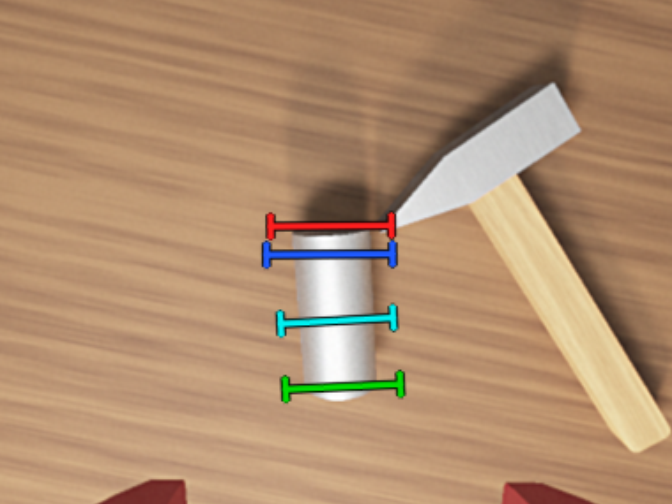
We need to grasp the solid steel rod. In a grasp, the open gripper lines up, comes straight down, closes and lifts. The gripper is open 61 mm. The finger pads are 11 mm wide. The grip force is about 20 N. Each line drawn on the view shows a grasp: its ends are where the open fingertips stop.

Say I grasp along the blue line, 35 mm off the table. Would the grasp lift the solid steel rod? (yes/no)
no
